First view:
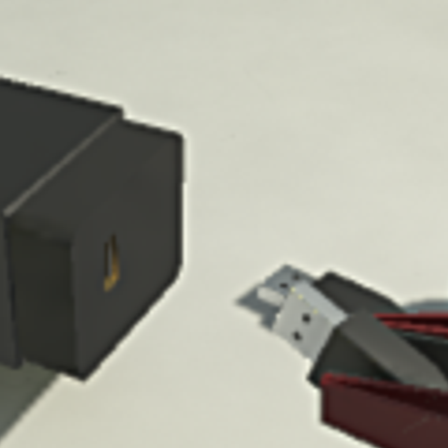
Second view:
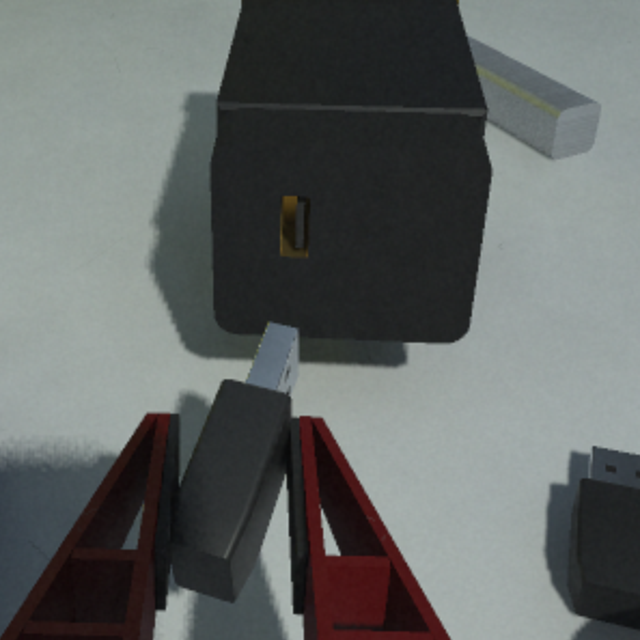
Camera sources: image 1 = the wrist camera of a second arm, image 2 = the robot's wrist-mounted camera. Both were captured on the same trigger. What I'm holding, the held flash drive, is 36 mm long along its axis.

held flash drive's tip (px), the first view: (287, 304)
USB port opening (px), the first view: (110, 262)
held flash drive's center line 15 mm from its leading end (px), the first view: (345, 353)
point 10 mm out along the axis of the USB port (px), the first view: (152, 275)
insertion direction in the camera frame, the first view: [-0.84, -0.29, 0.46]
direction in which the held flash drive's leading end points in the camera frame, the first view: [-0.67, -0.63, 0.40]
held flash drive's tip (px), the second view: (284, 348)
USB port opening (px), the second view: (294, 227)
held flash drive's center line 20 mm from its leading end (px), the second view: (241, 465)
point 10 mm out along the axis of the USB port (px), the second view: (292, 256)
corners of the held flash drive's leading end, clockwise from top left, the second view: (268, 320), (299, 327), (299, 375), (270, 367)
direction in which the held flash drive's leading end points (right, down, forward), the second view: [0.32, -0.75, 0.58]
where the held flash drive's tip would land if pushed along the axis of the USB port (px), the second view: (295, 211)
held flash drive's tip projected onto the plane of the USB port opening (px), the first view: (110, 249)
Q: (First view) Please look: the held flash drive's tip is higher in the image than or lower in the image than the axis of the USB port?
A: higher
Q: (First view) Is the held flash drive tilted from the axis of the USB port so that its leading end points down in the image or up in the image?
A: up
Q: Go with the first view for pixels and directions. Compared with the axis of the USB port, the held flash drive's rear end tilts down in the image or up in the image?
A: down
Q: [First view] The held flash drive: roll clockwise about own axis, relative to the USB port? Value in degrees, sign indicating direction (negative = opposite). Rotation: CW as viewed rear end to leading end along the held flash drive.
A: +2
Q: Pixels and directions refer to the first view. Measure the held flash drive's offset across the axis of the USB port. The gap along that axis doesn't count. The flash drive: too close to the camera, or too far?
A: Too close
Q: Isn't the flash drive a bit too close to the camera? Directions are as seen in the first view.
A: Yes
